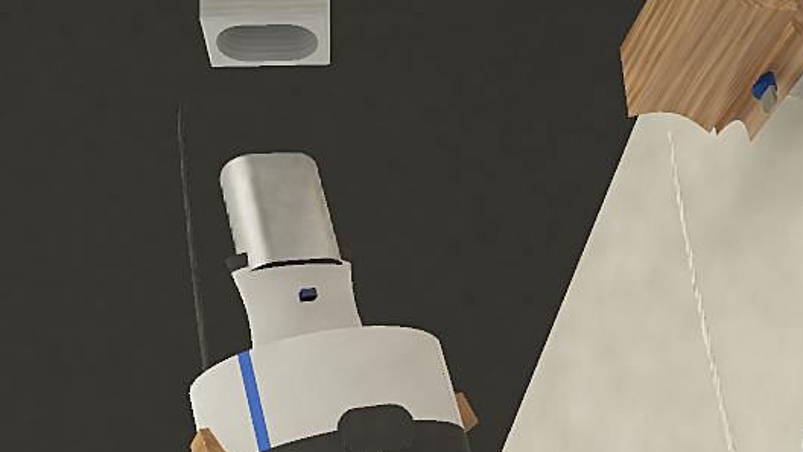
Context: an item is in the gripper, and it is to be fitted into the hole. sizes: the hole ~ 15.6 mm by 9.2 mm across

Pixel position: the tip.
x=267, y=169

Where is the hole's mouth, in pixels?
x=267, y=43

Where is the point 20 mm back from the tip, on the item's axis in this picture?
x=296, y=285

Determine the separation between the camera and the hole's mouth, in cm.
17.0 cm

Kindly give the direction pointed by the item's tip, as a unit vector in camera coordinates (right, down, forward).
[-0.24, -0.92, 0.30]

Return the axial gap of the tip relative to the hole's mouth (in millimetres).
18

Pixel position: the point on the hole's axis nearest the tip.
x=266, y=148

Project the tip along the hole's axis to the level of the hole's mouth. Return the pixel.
x=268, y=66

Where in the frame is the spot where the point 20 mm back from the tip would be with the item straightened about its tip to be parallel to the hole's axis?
x=266, y=290

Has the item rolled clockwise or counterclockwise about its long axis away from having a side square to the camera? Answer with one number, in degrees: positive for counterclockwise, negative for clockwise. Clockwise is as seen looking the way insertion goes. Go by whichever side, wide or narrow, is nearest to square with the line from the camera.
-22

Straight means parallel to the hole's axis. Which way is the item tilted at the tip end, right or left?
Left

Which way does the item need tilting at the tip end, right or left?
Right

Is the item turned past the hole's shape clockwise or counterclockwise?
clockwise

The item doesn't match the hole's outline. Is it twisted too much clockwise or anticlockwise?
clockwise

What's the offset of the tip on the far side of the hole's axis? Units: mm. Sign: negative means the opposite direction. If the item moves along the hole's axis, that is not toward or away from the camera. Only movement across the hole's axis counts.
6

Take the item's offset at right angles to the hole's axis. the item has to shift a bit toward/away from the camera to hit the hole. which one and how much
toward, 6 mm

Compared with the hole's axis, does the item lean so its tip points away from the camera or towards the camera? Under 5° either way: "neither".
neither

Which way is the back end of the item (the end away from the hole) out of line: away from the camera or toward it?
Toward it

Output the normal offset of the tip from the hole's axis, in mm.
6

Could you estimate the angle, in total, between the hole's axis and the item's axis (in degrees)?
13
